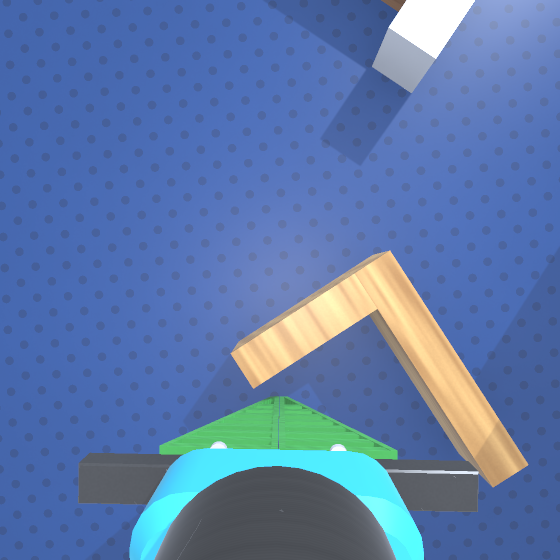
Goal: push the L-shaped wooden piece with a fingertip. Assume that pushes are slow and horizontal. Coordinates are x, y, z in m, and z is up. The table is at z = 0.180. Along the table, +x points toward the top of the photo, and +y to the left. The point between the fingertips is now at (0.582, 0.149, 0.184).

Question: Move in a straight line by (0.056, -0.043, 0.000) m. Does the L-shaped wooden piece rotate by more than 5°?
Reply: Yes
